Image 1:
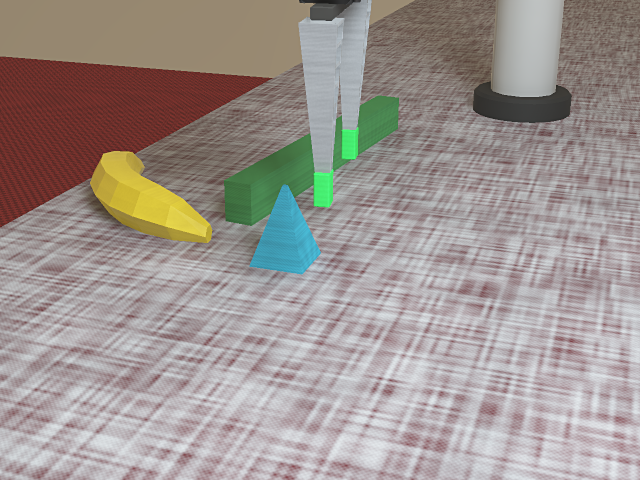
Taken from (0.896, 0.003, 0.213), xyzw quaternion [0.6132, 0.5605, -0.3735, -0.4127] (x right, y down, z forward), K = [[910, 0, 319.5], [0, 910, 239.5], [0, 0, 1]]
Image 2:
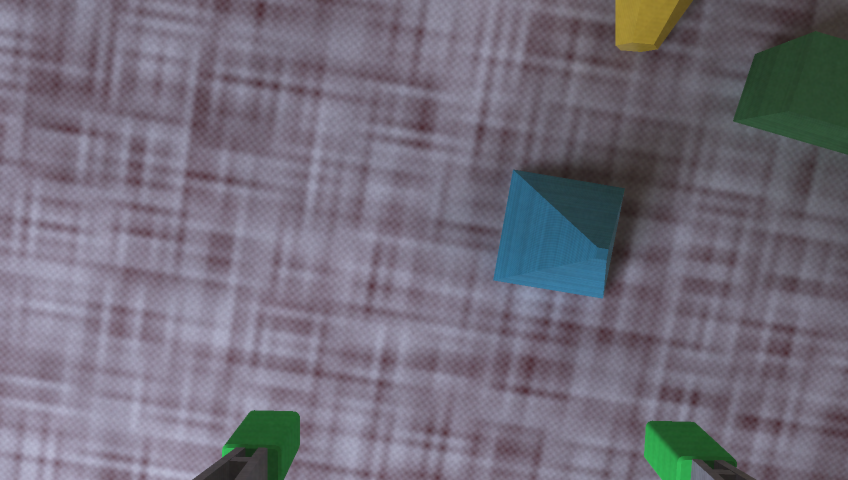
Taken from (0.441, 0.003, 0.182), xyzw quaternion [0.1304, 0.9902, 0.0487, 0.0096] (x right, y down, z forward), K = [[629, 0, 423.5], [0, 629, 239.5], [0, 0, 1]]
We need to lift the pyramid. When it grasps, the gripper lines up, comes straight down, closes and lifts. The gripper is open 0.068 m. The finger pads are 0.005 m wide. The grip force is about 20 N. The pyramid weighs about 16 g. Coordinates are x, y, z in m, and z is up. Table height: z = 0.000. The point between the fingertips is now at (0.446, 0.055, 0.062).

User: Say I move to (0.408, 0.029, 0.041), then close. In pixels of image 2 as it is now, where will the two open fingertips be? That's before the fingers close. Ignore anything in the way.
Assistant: (446, 244) and (749, 251)

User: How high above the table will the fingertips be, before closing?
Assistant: 0.041 m

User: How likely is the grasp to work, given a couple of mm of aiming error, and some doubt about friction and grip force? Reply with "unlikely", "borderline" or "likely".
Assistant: likely
